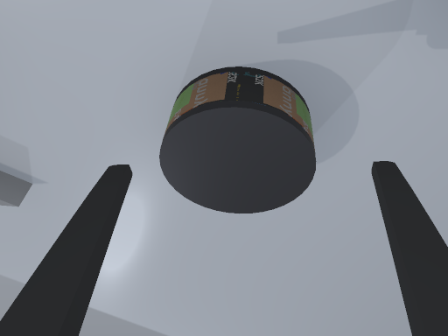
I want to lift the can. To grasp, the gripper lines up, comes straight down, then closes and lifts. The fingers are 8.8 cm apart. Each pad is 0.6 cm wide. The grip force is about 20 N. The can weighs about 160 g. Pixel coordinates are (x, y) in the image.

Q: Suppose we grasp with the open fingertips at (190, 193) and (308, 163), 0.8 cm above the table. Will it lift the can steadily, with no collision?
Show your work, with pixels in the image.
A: Way in: clear.
The fingers overlap it by 2.7 cm from their tips.
They only catch its edge, so the first finger pushes it aside.
Answer: No
